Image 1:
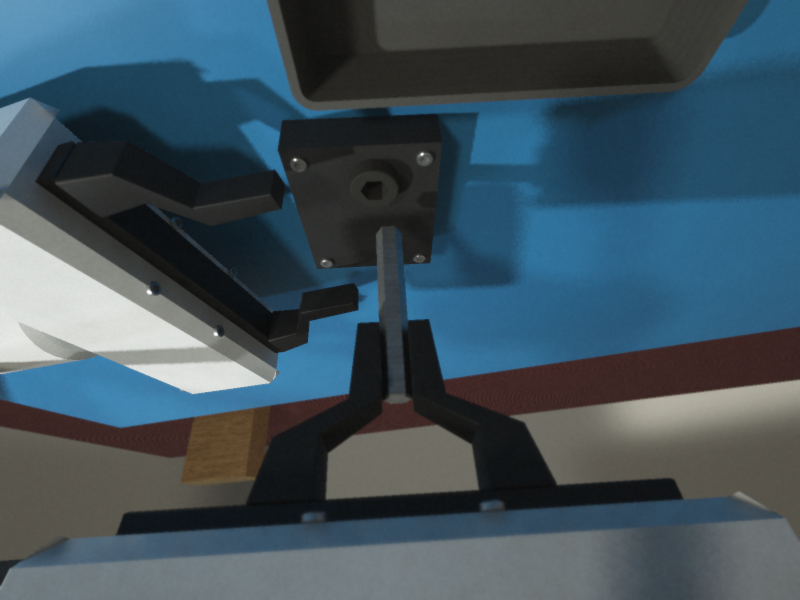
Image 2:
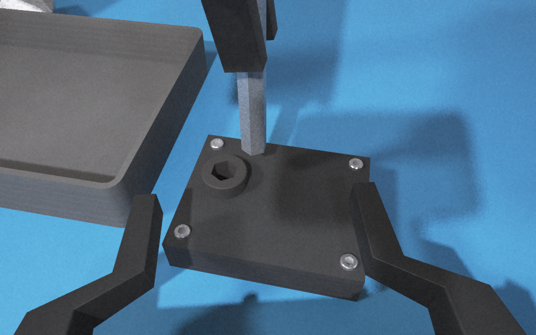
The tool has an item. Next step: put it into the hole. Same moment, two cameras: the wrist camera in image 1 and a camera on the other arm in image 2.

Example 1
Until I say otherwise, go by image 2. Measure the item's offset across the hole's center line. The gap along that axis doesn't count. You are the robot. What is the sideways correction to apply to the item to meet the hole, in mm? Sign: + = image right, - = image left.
-11.3 mm
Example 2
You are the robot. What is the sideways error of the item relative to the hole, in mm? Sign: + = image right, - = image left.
+11.3 mm
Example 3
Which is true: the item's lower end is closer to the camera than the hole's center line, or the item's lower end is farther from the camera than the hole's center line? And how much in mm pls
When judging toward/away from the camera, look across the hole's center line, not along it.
Farther, 0.8 mm
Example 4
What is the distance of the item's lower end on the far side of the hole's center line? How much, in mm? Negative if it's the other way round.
0.8
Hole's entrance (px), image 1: (374, 190)
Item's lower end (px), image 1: (388, 232)
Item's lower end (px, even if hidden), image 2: (254, 147)
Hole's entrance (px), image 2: (224, 170)
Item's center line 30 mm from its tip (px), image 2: (251, 76)
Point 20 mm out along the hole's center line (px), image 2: (219, 130)
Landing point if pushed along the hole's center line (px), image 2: (254, 166)
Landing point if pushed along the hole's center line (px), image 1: (387, 211)
